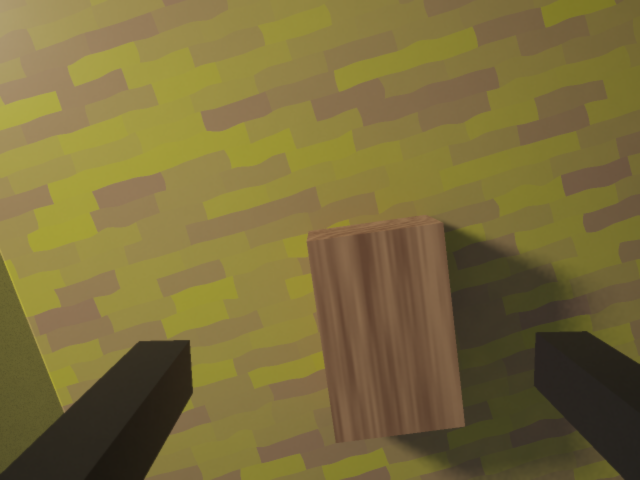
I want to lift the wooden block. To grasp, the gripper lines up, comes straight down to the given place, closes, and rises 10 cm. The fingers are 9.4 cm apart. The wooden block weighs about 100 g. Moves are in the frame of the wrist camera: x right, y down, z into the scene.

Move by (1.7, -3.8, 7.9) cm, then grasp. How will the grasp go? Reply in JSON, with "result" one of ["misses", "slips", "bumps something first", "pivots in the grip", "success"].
{"result": "success"}

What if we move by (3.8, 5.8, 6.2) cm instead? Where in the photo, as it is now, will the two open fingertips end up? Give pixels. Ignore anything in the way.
(326, 471) and (563, 466)

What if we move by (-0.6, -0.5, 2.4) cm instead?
(192, 330) and (481, 324)

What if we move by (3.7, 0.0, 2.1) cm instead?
(325, 348) and (622, 342)
